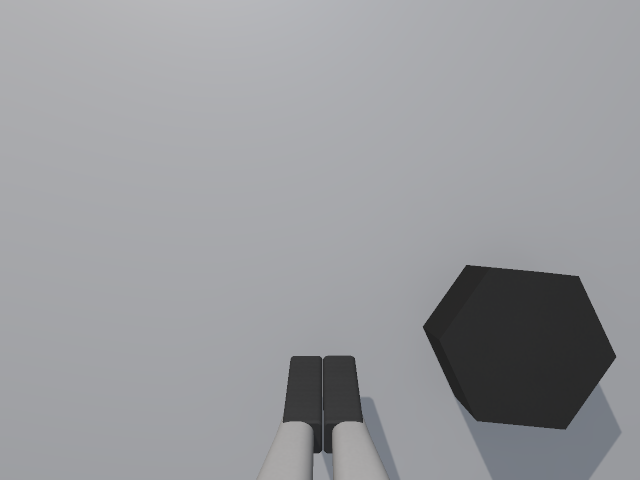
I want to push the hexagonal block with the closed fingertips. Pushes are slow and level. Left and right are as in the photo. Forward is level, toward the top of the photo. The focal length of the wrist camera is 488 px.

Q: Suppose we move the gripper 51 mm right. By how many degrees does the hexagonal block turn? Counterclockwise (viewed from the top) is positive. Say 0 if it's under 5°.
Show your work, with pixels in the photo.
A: The push goes from [322, 368] to [493, 367].
In the photo, it goes mostly right.
The center of mass is at [511, 340].
The push's line passes below the center of mass.
Pushing right, below the center of mass, turns it counterclockwise.
Answer: 17

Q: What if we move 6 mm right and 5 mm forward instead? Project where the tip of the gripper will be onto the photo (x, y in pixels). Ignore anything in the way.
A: [344, 353]

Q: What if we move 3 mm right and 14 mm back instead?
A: [332, 416]

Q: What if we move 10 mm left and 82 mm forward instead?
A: [290, 97]
